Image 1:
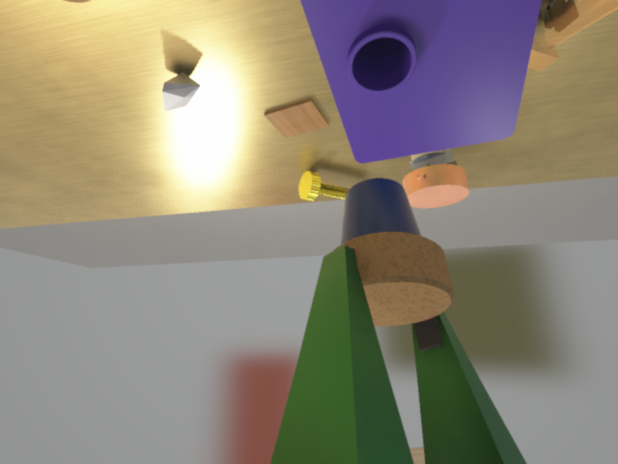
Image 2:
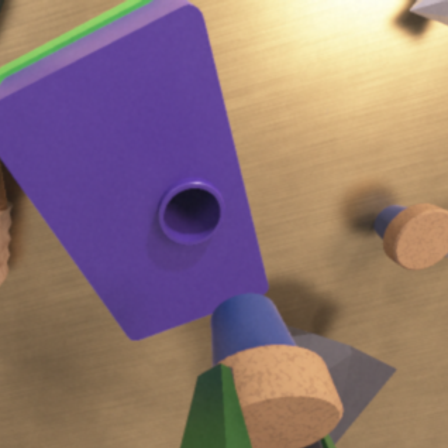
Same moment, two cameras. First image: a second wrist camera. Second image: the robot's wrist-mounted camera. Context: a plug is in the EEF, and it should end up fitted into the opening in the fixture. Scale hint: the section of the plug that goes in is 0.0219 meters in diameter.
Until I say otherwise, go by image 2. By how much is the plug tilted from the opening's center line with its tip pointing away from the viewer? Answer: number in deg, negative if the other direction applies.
-2.7

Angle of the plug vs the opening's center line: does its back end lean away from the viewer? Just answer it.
yes

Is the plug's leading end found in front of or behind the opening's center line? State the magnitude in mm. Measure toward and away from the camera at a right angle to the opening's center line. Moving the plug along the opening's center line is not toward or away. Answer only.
1 mm in front

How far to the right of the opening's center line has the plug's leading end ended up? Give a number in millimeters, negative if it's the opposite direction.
5

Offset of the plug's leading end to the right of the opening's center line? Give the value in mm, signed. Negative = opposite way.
5
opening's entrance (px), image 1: (381, 65)
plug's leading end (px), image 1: (374, 198)
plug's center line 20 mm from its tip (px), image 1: (382, 257)
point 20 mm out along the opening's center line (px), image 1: (383, 100)
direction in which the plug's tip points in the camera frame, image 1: [0.02, -0.82, 0.57]
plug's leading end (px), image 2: (243, 317)
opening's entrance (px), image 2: (192, 216)
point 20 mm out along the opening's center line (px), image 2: (201, 244)
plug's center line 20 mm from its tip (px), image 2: (258, 377)
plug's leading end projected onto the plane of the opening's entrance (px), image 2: (202, 210)
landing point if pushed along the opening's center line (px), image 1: (370, 70)
